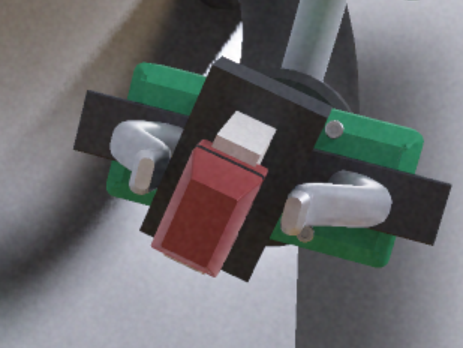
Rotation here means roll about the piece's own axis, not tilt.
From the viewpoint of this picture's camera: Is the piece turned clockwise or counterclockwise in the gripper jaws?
Clockwise
